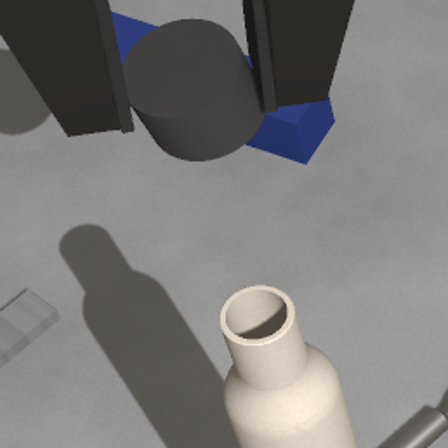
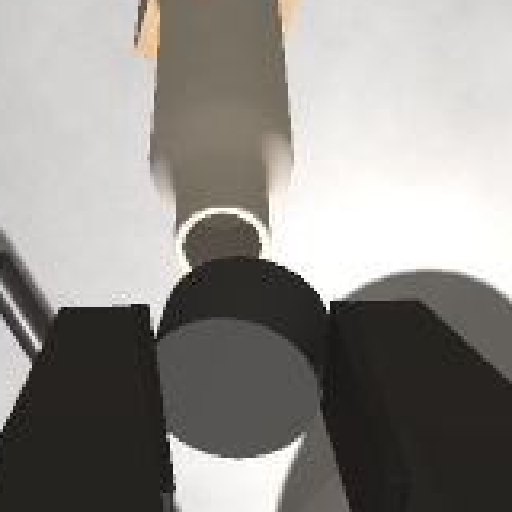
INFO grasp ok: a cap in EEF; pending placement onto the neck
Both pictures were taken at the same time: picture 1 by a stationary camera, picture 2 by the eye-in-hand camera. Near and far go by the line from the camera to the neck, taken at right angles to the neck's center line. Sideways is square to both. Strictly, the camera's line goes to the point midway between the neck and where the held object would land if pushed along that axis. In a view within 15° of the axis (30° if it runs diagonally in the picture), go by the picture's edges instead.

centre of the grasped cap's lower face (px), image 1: (208, 113)
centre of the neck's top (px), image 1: (256, 314)
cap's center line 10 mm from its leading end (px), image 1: (184, 74)
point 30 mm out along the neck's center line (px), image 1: (219, 203)
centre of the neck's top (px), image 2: (222, 247)
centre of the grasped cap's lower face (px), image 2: (247, 325)
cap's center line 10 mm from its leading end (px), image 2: (232, 380)
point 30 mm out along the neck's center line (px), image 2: (222, 379)
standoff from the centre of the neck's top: 37 mm
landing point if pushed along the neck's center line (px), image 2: (242, 165)
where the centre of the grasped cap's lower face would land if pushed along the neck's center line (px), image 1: (254, 256)

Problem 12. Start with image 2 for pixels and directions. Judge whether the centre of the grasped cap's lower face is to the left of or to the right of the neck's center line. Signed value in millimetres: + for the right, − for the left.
3

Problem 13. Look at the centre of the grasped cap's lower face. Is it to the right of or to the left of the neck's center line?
right

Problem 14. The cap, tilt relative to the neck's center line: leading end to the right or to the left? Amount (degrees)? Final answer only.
9.3 degrees right

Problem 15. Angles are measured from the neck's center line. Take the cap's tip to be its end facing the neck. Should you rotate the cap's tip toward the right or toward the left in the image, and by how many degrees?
Toward the left, 9.3°

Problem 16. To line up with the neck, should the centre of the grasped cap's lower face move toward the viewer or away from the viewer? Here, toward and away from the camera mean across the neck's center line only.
away

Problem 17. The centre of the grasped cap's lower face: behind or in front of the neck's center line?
in front

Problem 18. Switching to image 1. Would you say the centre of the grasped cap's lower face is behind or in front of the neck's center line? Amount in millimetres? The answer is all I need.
12 mm behind

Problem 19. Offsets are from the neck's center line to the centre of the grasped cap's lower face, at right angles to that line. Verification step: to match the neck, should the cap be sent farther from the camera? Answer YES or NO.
NO
